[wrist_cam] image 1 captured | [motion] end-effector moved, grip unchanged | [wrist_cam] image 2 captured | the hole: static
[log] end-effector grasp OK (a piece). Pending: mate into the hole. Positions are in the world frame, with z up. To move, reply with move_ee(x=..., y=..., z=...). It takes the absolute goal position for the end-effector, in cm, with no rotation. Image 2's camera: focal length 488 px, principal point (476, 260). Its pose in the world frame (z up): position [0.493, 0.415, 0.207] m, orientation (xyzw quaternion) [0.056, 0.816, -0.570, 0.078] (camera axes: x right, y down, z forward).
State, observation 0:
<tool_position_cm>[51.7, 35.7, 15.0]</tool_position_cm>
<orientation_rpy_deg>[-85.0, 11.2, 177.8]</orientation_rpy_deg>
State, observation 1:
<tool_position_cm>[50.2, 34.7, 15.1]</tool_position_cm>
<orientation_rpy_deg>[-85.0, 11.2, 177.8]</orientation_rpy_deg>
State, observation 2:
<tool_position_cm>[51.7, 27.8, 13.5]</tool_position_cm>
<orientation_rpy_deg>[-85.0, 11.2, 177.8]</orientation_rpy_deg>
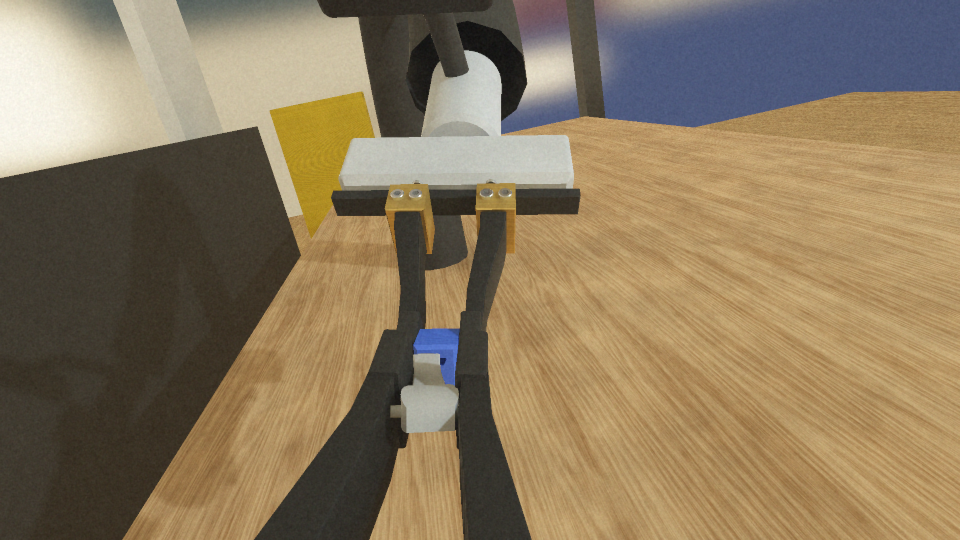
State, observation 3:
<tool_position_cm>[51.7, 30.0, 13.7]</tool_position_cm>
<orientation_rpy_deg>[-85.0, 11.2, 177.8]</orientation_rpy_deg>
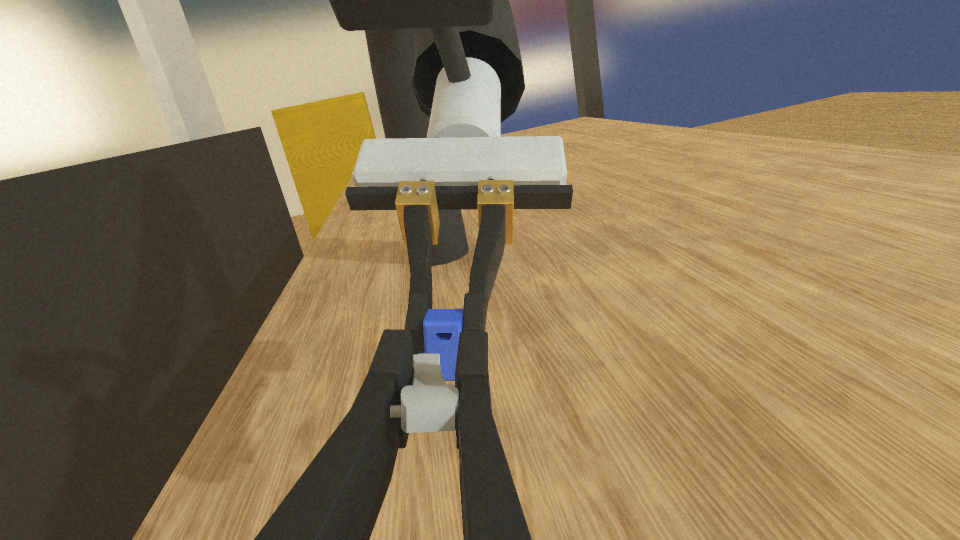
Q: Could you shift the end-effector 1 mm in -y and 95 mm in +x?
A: move_ee(x=61.2, y=29.9, z=13.7)

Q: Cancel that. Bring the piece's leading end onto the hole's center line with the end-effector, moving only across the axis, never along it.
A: move_ee(x=51.4, y=30.0, z=13.4)

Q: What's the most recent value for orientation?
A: [-85.0, 11.2, 177.8]

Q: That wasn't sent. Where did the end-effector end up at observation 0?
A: [51.7, 35.7, 15.0]
